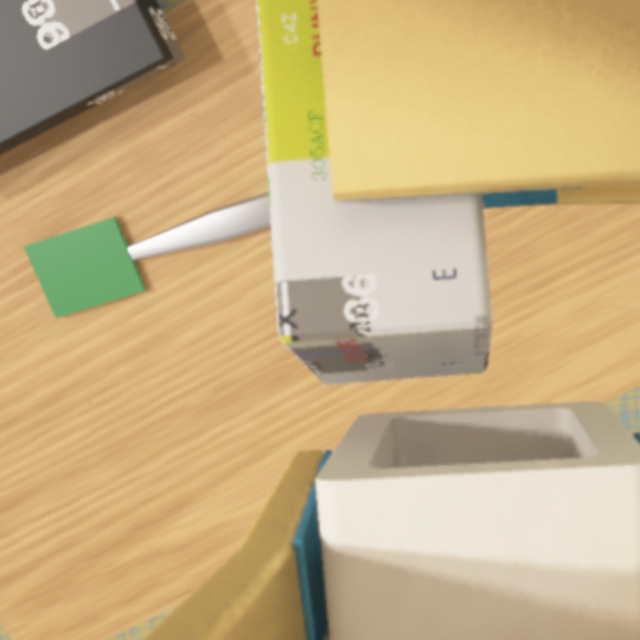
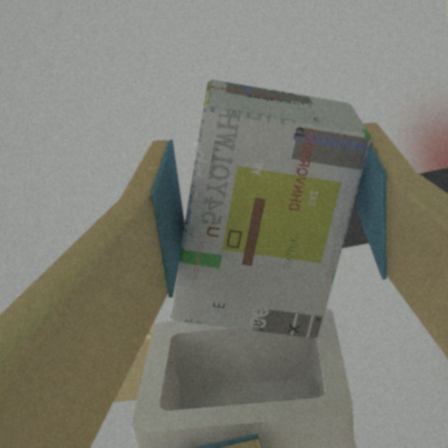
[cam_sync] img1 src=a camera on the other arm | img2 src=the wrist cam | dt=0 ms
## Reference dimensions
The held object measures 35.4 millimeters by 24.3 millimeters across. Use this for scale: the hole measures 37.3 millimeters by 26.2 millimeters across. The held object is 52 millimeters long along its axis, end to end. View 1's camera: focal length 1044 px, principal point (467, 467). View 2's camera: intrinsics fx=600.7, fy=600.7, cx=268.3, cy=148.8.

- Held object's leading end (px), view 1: (396, 359)
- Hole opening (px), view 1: (481, 434)
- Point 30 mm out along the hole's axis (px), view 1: (468, 195)
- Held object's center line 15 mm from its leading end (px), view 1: (387, 245)
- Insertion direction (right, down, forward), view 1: [0.06, 0.98, 0.20]
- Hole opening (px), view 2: (242, 362)
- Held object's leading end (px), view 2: (244, 300)
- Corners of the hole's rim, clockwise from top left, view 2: (171, 333), (314, 321), (326, 397), (158, 411)
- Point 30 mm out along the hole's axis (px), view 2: (230, 255)
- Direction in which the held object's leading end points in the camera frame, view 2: [-0.19, 0.92, 0.34]
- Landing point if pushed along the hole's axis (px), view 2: (247, 333)
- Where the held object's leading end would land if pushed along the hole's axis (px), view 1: (401, 437)
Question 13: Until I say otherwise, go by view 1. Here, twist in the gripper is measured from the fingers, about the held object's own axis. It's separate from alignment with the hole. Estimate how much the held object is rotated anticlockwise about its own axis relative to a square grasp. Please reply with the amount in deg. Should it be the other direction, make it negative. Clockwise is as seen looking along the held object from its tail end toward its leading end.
1
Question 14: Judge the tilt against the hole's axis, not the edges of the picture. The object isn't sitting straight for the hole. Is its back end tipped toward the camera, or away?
Away
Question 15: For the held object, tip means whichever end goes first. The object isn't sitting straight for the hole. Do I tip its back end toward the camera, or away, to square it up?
Toward
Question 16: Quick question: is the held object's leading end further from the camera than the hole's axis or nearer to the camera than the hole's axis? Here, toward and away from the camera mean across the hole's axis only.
Further
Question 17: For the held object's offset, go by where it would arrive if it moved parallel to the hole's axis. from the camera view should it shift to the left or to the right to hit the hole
to the right
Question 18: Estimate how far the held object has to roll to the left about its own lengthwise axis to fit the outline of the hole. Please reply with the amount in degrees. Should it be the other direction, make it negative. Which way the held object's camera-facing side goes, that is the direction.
1
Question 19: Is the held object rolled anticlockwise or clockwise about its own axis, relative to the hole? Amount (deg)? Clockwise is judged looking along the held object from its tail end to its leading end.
Anticlockwise, 1°
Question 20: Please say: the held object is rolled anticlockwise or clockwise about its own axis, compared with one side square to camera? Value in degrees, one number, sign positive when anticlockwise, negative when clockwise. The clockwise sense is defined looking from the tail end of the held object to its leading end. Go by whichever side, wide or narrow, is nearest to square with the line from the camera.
-3
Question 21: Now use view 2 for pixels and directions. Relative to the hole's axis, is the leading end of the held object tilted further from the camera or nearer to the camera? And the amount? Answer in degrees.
0°
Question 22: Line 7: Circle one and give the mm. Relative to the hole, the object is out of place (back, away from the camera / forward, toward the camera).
Back, away from the camera, 10.4 mm
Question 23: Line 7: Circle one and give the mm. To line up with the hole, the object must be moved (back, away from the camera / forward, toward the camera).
Forward, toward the camera, 10.4 mm
